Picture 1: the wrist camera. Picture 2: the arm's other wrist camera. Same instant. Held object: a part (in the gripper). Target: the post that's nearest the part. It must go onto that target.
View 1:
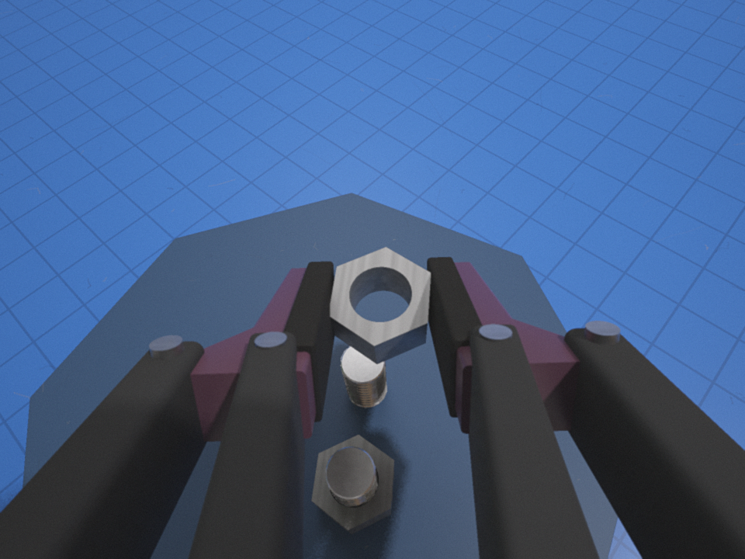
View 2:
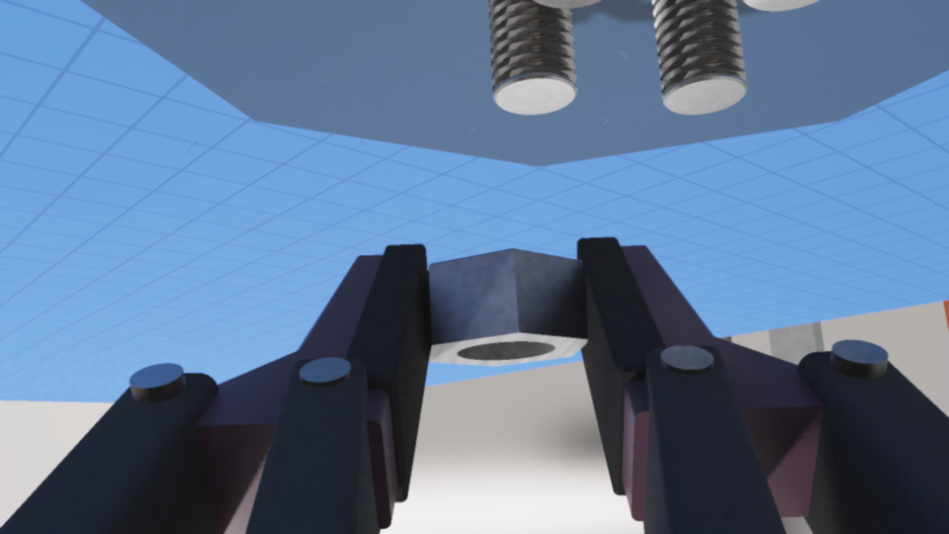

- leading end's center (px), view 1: (382, 316)
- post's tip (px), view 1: (362, 361)
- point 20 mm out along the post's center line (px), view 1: (357, 326)
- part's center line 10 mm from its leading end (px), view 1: (380, 294)
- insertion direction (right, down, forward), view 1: [0.05, 0.54, 0.84]
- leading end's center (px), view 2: (501, 274)
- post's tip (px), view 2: (535, 97)
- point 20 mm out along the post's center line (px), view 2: (543, 236)
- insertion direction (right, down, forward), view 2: [-0.04, -0.97, 0.24]
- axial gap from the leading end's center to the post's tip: 24.8 mm
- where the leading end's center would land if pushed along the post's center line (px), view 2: (492, 98)
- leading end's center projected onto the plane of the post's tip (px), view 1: (385, 361)

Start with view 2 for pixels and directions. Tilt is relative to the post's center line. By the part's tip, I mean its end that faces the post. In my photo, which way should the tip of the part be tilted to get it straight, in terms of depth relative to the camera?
Toward the camera

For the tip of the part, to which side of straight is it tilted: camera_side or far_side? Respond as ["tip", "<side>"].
["tip", "far_side"]

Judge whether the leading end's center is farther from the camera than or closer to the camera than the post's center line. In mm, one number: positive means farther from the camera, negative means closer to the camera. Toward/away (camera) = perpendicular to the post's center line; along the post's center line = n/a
-0.4

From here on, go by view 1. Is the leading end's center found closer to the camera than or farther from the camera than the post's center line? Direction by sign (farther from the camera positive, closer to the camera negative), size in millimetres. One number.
-0.7

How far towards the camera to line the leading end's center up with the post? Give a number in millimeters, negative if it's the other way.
-0.7
